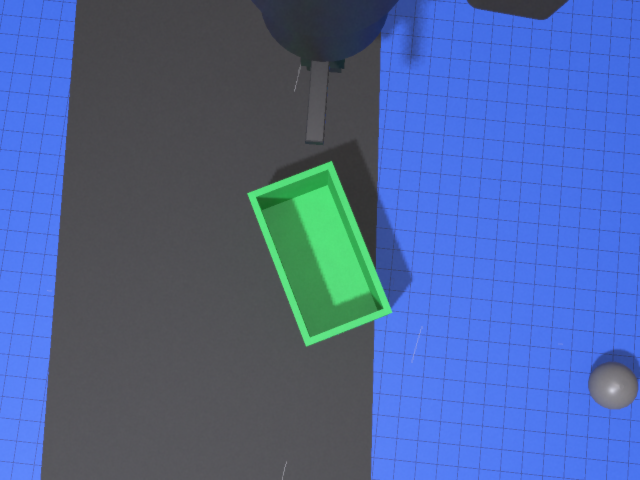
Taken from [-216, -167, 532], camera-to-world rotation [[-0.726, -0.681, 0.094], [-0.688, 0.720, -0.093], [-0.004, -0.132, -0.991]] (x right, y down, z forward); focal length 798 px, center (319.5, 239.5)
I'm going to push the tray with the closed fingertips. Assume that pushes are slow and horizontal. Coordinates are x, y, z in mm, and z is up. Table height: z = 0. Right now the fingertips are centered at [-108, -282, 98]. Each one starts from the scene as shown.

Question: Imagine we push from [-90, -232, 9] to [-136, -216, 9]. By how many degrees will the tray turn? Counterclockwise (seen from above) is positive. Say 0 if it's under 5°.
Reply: 0

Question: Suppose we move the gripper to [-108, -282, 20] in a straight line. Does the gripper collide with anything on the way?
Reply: No.

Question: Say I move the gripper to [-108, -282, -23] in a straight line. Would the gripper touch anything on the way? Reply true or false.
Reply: true

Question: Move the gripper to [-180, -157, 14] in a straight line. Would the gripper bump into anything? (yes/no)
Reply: yes
